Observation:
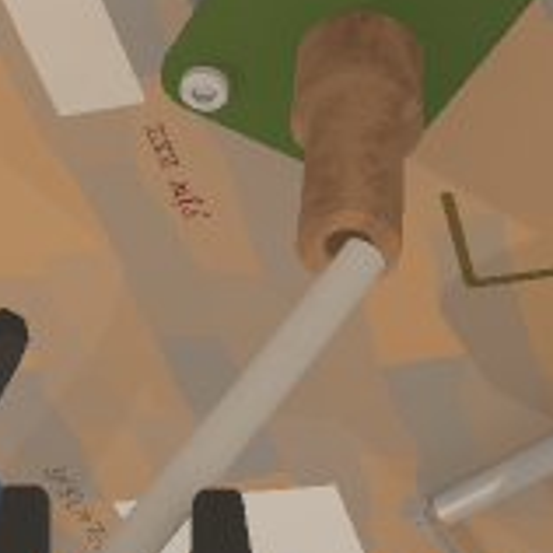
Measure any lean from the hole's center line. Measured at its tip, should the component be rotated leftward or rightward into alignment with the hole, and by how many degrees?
Leftward, 29°

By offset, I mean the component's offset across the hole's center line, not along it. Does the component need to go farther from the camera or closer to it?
Farther from the camera, by 7.8 mm.

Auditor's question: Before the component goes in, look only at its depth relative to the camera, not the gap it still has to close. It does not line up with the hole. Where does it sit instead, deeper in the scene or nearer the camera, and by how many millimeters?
Nearer the camera, 7.8 mm

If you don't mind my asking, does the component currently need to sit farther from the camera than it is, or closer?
farther

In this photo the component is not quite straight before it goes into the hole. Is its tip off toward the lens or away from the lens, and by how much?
Toward the lens, 9°

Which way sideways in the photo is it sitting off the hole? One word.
right

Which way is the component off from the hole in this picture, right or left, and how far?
Right, 1.6 mm
